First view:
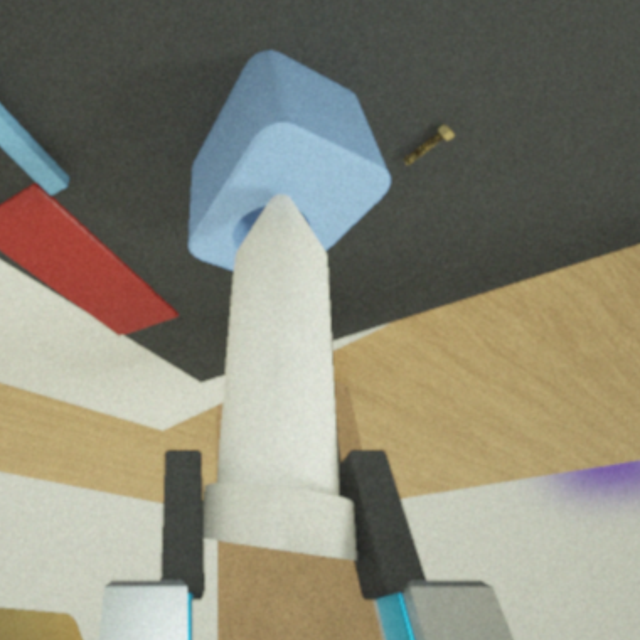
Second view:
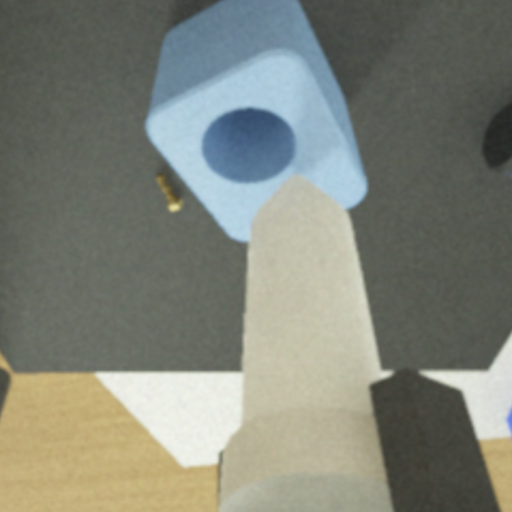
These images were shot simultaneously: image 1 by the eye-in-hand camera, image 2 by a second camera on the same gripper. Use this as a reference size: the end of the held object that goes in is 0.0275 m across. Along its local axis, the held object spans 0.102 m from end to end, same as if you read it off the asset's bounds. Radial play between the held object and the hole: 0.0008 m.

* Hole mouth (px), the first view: x=271, y=235
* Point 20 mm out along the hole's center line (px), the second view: x=249, y=191
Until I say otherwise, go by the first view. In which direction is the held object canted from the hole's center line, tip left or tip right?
Right
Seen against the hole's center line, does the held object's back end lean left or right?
Left
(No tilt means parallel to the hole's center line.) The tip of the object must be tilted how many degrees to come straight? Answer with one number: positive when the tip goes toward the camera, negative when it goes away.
-6.0°
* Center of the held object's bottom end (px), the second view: x=296, y=183
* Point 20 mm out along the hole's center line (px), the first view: x=275, y=274
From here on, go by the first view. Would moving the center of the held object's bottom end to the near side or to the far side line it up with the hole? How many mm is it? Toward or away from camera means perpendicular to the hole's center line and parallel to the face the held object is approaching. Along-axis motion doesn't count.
Far side, 18.2 mm
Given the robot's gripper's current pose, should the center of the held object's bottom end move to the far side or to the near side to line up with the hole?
Far side
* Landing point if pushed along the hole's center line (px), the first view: x=279, y=194
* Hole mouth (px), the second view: x=248, y=148
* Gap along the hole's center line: 3.6 mm
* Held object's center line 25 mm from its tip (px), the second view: x=299, y=232
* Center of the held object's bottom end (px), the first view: x=280, y=201
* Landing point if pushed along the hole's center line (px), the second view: x=295, y=176
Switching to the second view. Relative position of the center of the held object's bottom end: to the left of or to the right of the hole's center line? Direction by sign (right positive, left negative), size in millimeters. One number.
13.8
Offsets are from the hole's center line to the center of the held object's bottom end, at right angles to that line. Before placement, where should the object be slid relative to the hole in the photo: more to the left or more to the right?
It should be slid more to the left.
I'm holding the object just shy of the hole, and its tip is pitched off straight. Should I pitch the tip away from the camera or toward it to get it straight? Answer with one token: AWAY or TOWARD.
TOWARD
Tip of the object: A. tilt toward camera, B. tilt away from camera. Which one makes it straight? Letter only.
A
